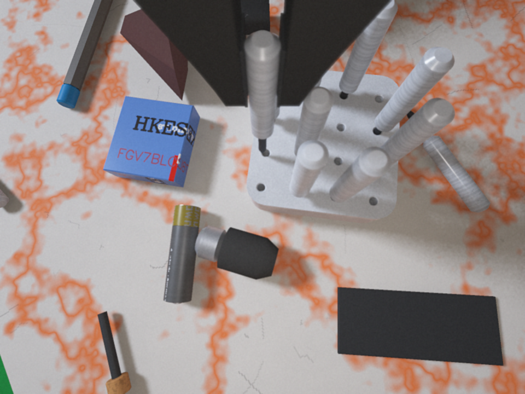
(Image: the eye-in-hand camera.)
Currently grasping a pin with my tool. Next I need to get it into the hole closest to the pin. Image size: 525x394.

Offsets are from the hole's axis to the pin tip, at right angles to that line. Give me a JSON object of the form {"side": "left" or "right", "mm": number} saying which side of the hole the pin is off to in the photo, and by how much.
{"side": "left", "mm": 1.9}

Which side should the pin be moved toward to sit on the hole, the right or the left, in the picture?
right

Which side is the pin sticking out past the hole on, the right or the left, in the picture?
left

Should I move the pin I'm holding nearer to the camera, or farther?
I should move it farther.

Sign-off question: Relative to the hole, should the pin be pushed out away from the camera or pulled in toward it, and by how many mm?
Out away from the camera, 0.9 mm

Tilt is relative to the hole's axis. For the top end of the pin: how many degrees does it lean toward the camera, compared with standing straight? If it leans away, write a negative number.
-3.1°

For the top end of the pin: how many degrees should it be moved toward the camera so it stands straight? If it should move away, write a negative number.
+3.1°

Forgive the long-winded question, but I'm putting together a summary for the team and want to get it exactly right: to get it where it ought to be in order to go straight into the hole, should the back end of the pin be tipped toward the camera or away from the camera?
Toward

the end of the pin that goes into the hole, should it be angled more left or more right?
right

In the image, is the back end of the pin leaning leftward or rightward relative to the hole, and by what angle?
Rightward, 2.7°
